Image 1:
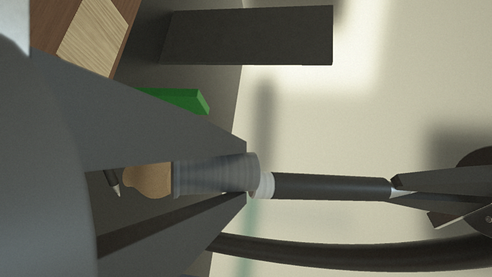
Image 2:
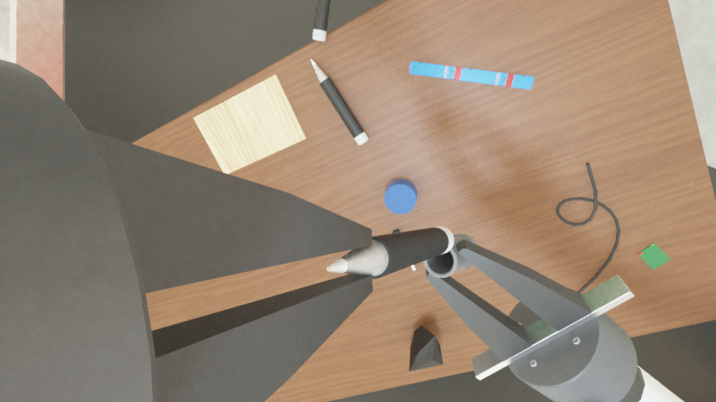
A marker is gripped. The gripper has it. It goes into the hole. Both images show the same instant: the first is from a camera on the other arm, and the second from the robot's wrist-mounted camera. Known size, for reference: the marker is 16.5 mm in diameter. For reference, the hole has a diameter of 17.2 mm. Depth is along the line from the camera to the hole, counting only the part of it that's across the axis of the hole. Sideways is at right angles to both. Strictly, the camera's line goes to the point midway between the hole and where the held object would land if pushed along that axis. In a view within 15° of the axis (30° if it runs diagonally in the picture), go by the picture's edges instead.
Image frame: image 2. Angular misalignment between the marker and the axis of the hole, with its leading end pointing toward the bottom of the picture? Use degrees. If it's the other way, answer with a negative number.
0
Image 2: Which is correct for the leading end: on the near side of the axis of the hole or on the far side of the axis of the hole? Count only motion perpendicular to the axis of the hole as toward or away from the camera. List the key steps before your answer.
Image 2: leading end at [440, 239], hole at [439, 260]
Image 1: leading end at [250, 184], hole at [254, 171]
Let g be the gap along the axis, d the offset away from image 2's camera, and s the offset downward in image 2
s ≈ -11.3 mm
In image 2 it looks -6.1 mm out along the axis: 0.39 g + 0.92 d + 0.06 s = -6.1
In image 1 it looks -2.5 mm out along the axis: 0.95 g - 0.05 d + 0.31 s = -2.5
Solving: g = 0.7 mm, d = -6.2 mm
So: Near side
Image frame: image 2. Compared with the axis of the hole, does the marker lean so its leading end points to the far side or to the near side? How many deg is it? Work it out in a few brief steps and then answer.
Leading end at [440, 239]
50 mm back along its center line: [412, 247]
If it were straight, that would be at [405, 250]
The difference has a component of 7.4 px to the near side
At about 1.81 px/mm, that's 7.4 / 1.81 = 4.1 mm
Its back end leans asin(4.1 / 50) = 5° that way, so its leading end points to the far side
So: 5° to the far side
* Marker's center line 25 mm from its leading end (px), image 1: [289, 186]
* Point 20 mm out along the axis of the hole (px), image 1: [286, 170]
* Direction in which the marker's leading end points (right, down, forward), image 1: [-0.96, -0.08, -0.26]
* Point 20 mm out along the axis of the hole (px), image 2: [426, 265]
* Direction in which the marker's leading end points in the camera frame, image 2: [0.48, 0.02, 0.88]
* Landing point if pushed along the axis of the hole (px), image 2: [441, 239]
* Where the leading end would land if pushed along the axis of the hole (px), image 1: [249, 184]
